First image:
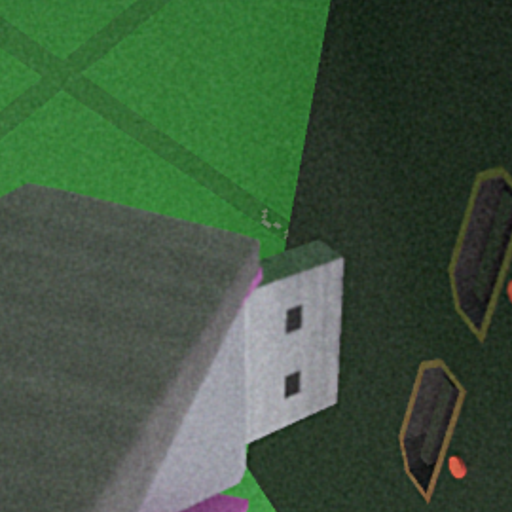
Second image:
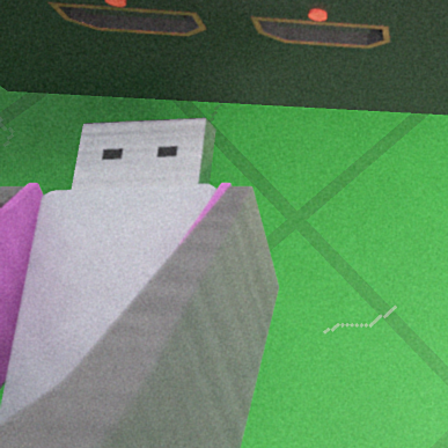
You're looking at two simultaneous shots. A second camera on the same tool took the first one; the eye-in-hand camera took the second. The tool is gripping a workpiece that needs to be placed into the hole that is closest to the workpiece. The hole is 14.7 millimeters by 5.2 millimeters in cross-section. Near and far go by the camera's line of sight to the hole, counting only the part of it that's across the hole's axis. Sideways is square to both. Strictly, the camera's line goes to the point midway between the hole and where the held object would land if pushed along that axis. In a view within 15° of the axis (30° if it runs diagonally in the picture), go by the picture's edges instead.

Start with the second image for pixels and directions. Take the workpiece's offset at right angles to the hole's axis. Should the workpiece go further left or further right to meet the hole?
left

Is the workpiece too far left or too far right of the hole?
right

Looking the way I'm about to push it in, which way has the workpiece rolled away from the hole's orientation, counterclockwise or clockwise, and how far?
Counterclockwise, 9°.

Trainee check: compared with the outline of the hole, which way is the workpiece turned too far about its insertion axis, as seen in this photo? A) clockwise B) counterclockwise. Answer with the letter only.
B

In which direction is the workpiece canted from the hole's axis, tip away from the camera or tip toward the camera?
away

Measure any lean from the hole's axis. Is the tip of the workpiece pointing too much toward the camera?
No
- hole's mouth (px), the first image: x=484, y=248
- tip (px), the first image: x=323, y=317
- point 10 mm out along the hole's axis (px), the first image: x=373, y=272
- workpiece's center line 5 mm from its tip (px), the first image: x=265, y=340
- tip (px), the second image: x=154, y=128
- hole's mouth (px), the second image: x=133, y=20
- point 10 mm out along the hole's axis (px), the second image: x=124, y=99
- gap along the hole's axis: 1.3 cm
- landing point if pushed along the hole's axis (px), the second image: x=166, y=22
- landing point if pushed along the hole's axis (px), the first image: x=474, y=282
